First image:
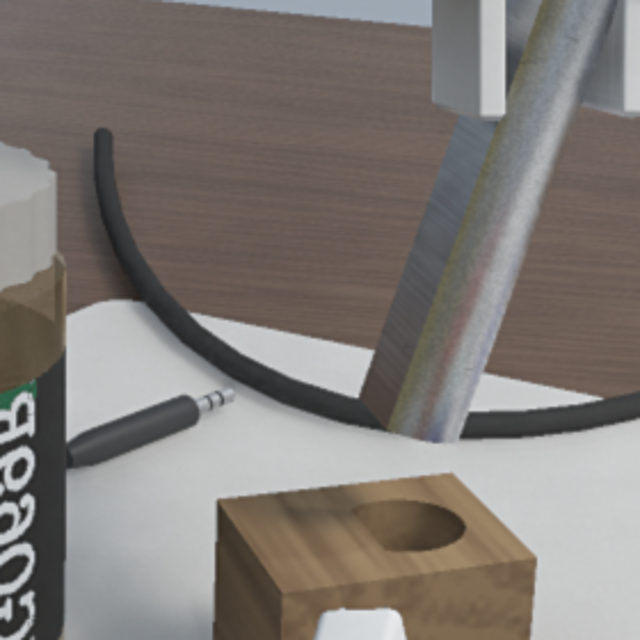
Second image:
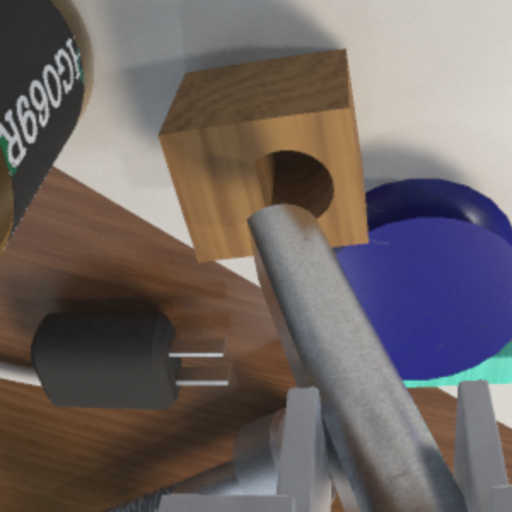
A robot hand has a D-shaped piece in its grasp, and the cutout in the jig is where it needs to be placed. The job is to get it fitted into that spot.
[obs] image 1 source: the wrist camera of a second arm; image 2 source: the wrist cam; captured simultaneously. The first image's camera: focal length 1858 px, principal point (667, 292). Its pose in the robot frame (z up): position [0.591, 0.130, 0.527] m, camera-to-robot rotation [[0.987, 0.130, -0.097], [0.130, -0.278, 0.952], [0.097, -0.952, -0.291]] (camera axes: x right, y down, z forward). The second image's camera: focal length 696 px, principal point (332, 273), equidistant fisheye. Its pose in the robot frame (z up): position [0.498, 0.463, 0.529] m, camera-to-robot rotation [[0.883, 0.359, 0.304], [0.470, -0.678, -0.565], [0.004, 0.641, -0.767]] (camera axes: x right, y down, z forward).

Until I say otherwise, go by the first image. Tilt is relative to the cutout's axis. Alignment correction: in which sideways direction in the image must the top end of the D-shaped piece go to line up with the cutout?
Left
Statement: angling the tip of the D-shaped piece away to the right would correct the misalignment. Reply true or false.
true
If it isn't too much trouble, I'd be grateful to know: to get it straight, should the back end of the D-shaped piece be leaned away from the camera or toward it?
Toward
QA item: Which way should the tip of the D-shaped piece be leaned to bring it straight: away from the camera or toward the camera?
The tip should be leaned 6° away from the camera.
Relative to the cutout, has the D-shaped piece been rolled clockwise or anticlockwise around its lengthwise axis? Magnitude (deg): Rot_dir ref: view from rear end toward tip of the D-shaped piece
clockwise, 3 deg
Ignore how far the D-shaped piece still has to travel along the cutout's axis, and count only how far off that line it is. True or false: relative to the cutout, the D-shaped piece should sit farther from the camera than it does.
True
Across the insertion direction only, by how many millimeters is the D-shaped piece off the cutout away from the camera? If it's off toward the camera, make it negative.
-1 mm
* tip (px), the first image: (402, 419)
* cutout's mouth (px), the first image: (403, 525)
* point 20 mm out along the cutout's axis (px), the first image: (410, 404)
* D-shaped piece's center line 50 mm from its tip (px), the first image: (515, 108)
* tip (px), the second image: (277, 244)
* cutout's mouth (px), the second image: (288, 189)
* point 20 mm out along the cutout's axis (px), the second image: (283, 247)
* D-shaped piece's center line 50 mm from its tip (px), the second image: (363, 442)
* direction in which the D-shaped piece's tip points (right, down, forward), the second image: [-0.30, -0.58, 0.76]
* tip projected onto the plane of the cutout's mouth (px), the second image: (282, 193)
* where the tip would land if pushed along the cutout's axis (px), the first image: (396, 527)
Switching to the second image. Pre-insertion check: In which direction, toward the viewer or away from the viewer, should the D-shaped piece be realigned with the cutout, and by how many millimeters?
Toward the viewer, 1 mm
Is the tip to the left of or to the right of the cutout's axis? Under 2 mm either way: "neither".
neither
